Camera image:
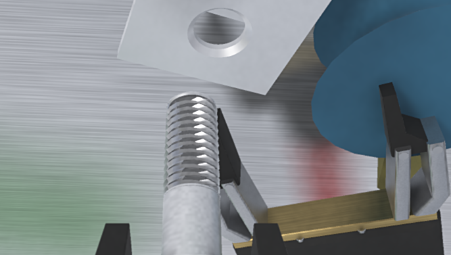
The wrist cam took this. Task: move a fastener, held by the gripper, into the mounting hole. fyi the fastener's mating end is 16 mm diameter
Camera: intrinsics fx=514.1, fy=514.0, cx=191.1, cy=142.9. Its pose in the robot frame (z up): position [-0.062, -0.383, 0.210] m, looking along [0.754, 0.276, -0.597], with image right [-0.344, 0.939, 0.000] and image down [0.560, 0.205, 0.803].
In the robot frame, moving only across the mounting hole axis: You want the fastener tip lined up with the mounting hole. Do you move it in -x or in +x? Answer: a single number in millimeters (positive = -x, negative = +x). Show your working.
Move right ≈ 9.5 mm, along [-0.38, 0.92, 0.00]
Move away from the camera ≈ -6.6 mm, along [0.92, 0.38, 0.00]
x: 9.5 × -0.38 + -6.6 × 0.92 = -9.7 mm
Answer: 9.7
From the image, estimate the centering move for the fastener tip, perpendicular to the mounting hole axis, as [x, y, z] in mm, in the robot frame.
[-9.7, 6.3, 0.0]
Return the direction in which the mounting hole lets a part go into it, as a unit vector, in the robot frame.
[0.00, 0.00, -1.00]
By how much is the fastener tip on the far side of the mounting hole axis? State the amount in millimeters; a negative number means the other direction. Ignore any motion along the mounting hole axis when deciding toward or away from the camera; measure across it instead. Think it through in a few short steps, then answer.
Tip at (191, 107), mounting hole at (219, 33)
Gap along the axis ≈ 25.8 mm
Pushed straight in, it lands at (191, 49)
Its miss has a component of 14.8 px away from the camera
Scale that way ≈ 2.25 px/mm
Offset = 14.8 / 2.25 = 6.6 mm
Answer: 6.6
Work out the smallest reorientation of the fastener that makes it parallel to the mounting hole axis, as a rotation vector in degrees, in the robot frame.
[0, 0, 0]
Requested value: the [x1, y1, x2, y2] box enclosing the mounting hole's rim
[193, 12, 246, 53]
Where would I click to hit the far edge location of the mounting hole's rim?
(219, 53)
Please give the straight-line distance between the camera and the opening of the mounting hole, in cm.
17.4 cm
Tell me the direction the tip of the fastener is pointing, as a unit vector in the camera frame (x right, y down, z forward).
[0.00, -0.81, 0.59]
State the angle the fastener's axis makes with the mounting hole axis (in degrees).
0°
